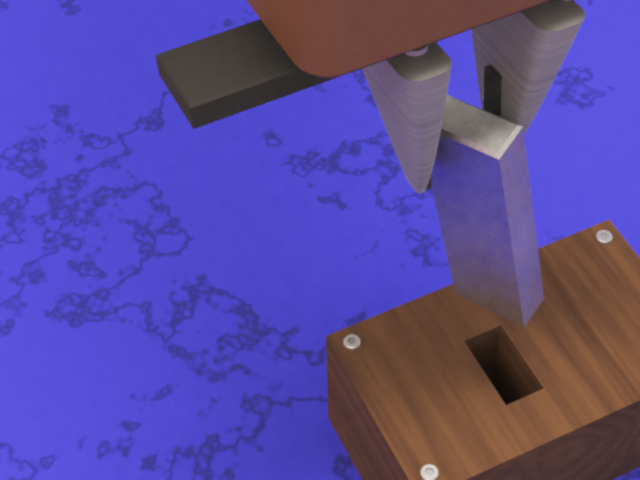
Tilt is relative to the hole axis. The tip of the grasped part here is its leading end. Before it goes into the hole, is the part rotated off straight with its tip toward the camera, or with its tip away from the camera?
It's rotated with its tip away from the camera.
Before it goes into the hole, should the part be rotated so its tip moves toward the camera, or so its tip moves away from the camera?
It should be rotated so its tip moves toward the camera.
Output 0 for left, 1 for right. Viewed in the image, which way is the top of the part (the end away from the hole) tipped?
0
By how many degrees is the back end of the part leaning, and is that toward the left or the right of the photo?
9°, toward the left.
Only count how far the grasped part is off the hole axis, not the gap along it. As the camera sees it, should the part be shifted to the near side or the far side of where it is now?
the near side
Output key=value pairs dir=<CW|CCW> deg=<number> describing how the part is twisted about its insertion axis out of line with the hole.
dir=CCW deg=28
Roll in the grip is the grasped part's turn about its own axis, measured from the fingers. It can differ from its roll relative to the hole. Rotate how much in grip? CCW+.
-28°
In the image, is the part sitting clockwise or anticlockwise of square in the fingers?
anticlockwise
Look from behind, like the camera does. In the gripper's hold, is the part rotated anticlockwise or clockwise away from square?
It's rotated anticlockwise by 28 degrees.
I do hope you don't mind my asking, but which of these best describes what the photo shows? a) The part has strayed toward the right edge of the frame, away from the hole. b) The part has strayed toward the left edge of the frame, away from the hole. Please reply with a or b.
b
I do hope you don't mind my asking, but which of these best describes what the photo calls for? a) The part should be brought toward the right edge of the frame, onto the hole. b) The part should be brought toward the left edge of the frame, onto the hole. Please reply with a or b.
a
